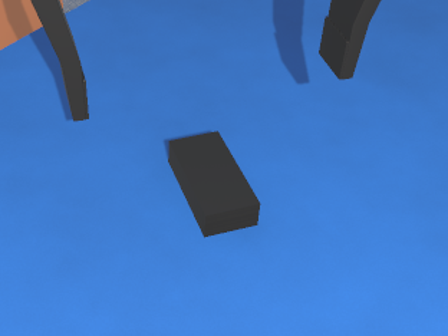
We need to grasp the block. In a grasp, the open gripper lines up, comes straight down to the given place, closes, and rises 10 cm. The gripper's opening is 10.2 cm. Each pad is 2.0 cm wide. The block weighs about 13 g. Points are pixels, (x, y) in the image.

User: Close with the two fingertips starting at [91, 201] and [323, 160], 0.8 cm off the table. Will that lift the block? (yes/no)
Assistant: yes
